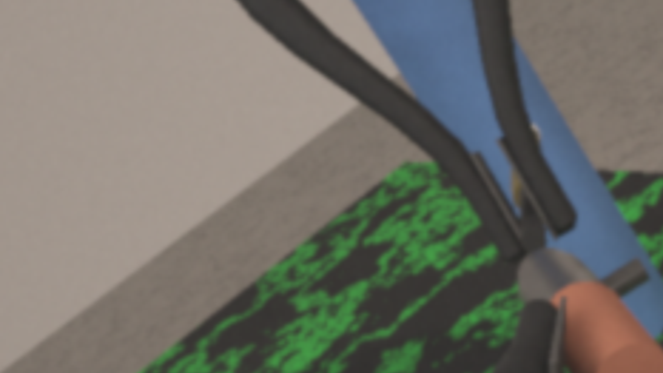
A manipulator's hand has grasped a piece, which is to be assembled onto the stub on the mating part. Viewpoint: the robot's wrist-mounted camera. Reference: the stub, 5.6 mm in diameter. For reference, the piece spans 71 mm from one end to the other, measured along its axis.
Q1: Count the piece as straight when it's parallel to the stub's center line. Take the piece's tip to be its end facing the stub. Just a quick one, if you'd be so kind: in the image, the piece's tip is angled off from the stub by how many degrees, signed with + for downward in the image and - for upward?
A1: +2.4°

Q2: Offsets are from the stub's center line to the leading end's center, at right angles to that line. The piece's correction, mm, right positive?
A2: -2.0 mm

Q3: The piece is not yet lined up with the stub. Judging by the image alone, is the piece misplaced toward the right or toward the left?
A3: Toward the right

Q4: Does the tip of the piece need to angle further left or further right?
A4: Further right
